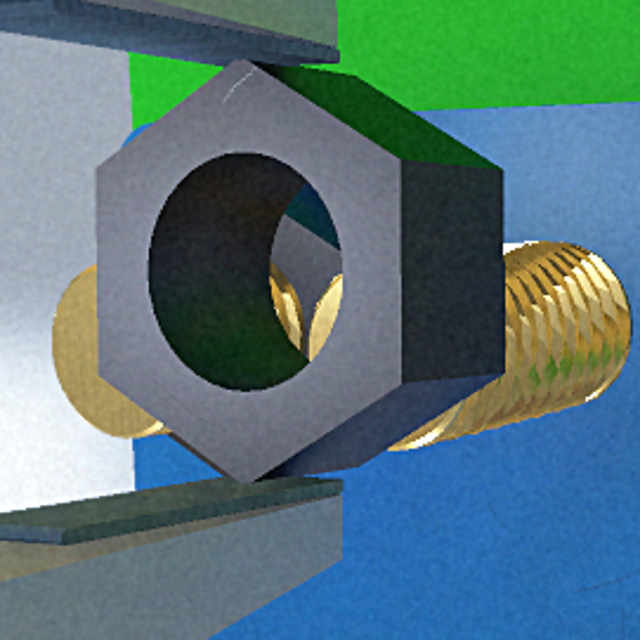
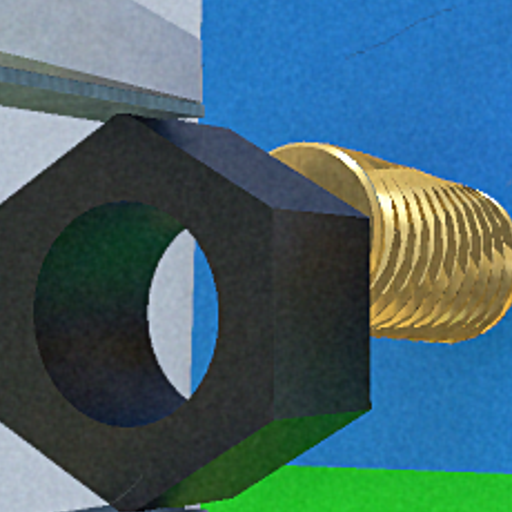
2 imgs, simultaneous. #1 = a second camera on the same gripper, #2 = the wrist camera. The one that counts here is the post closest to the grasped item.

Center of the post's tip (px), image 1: [384, 356]
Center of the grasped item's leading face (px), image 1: [359, 271]
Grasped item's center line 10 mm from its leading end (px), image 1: [293, 272]
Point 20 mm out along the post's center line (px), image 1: [253, 380]
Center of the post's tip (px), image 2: [297, 233]
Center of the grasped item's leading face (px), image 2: [232, 314]
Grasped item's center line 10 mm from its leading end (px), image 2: [171, 314]
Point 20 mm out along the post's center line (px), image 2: [181, 209]
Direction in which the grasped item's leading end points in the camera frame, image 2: [0.38, -0.03, 0.92]
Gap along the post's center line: 7 mm
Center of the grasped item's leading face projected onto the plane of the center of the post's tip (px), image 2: [272, 318]
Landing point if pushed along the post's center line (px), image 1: [403, 267]
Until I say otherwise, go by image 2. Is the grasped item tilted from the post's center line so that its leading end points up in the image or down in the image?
Up
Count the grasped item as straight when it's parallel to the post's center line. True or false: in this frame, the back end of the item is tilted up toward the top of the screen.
False
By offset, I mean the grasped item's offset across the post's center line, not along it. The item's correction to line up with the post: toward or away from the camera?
Toward
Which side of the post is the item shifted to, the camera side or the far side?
The far side, 1 mm.
